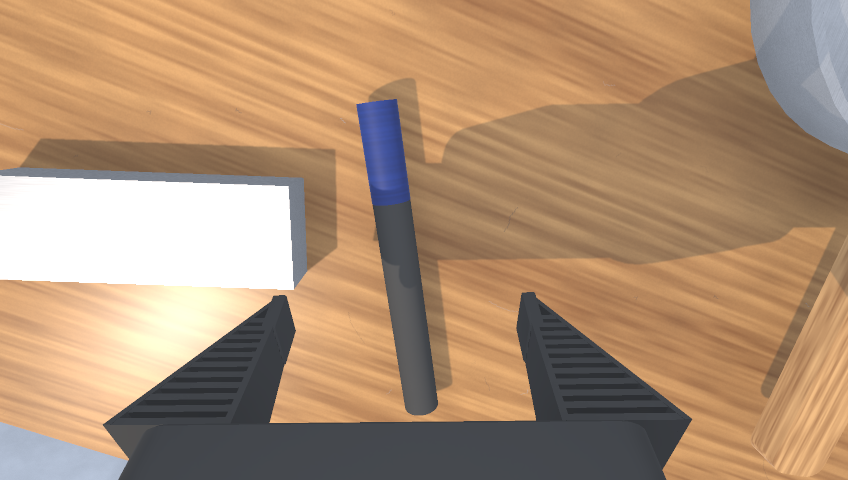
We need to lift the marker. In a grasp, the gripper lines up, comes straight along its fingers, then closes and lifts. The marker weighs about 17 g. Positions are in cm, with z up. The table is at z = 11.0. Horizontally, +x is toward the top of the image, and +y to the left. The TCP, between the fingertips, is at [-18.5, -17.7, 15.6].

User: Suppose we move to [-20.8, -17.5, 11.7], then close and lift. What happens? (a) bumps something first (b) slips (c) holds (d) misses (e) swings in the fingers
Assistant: c

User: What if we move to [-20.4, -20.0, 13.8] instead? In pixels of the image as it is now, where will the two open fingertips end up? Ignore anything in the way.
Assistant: [363, 336] and [562, 334]

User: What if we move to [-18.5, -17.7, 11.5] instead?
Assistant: [318, 272] and [500, 270]

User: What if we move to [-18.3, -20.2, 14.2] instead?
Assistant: [364, 293] and [575, 291]

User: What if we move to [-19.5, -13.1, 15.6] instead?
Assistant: [165, 338] and [387, 335]

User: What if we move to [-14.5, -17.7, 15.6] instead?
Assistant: [281, 203] and [525, 200]

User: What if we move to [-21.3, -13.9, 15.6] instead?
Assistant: [196, 381] and [411, 379]

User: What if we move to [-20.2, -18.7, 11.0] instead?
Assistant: [344, 303] and [518, 301]

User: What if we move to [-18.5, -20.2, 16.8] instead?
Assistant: [354, 329] and [599, 326]
